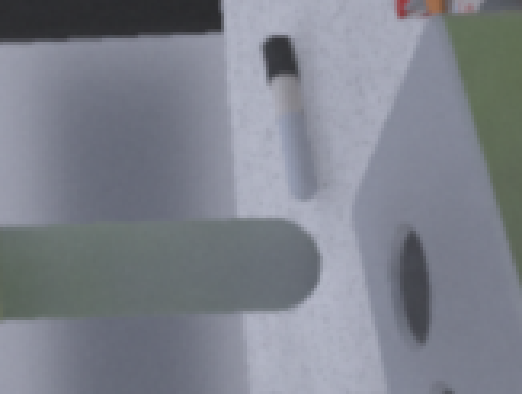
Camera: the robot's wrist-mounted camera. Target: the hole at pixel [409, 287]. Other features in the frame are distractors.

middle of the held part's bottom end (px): (320, 262)
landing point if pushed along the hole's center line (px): (391, 259)
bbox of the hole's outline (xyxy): [392, 230, 428, 344]
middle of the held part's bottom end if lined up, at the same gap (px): (334, 289)
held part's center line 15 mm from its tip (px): (150, 268)
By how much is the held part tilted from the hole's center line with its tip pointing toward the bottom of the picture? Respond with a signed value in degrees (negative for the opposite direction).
0.2
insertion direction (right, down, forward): [1.00, -0.04, -0.04]
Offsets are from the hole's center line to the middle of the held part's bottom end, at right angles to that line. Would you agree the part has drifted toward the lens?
No
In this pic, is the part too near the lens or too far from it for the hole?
Too far
